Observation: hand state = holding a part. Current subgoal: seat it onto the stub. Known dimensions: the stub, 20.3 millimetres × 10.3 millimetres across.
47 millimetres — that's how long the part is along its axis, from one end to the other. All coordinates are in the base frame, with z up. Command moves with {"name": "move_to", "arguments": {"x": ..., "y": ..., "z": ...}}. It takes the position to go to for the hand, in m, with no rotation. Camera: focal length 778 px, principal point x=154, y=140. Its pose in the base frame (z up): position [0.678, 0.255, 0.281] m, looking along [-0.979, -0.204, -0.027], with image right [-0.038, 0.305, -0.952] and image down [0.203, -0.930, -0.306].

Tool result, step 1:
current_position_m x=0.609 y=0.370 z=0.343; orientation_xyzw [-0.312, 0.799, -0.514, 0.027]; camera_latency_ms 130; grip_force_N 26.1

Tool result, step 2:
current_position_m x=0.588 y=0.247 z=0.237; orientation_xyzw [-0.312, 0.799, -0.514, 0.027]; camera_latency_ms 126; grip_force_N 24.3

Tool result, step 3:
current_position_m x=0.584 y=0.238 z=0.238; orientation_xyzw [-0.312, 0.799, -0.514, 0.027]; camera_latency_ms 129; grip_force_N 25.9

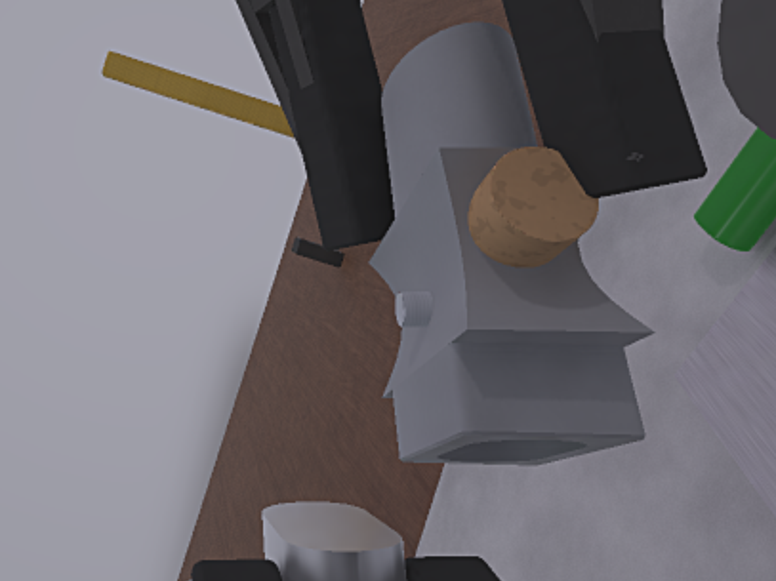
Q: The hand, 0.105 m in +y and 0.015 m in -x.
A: {"name": "move_to", "arguments": {"x": 0.569, "y": 0.343, "z": 0.238}}
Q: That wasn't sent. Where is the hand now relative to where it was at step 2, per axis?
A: x=-0.004 y=-0.009 z=0.001
